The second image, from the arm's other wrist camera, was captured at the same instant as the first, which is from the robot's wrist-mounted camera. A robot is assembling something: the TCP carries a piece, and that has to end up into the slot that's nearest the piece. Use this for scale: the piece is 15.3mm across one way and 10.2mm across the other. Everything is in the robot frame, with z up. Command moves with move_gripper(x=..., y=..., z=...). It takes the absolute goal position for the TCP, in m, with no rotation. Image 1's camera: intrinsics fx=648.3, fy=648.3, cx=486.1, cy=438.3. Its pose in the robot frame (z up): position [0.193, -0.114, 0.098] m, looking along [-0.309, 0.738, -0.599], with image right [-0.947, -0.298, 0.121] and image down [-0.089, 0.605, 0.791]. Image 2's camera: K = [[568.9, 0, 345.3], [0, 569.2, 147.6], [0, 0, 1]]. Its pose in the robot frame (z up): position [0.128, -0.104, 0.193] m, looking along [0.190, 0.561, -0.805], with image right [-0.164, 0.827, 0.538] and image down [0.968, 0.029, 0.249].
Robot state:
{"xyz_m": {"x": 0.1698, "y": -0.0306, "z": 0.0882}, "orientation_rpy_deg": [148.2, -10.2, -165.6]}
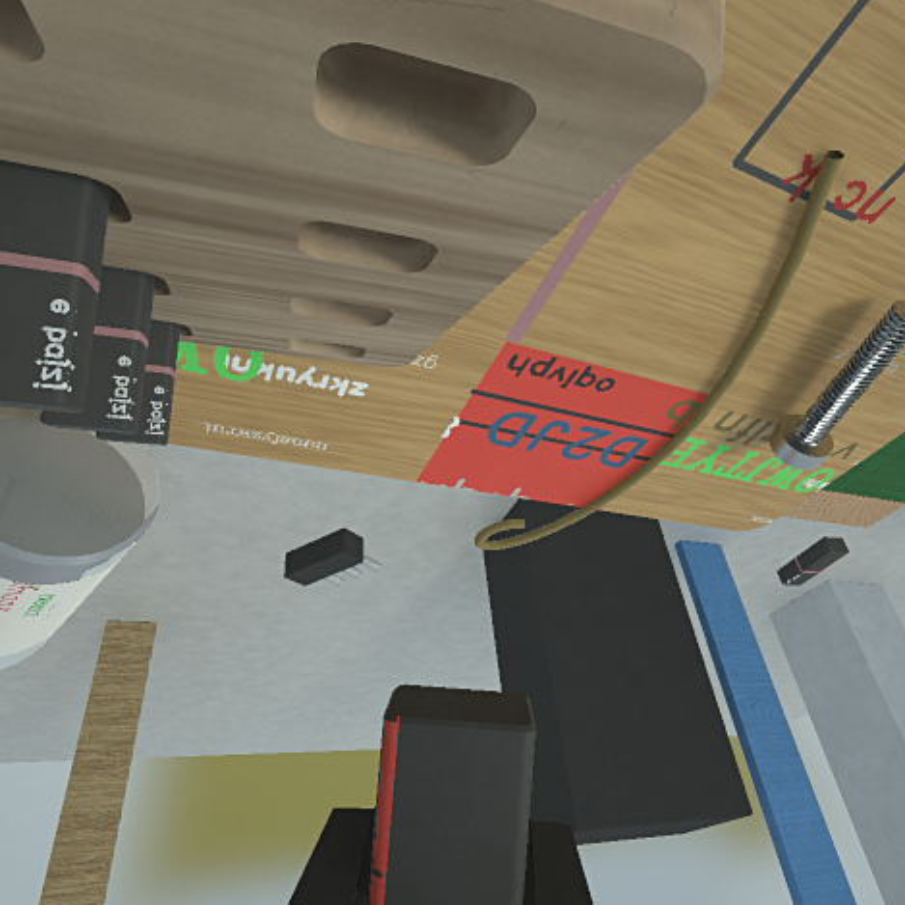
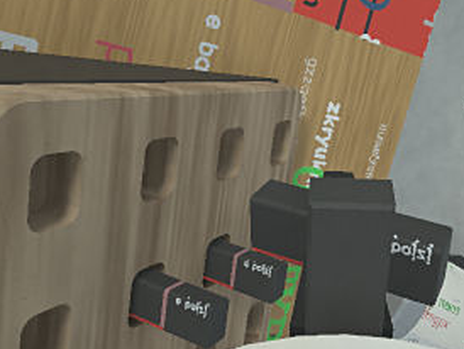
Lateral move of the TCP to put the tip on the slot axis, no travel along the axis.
move_gripper(x=0.1794, y=-0.0341, z=0.0905)
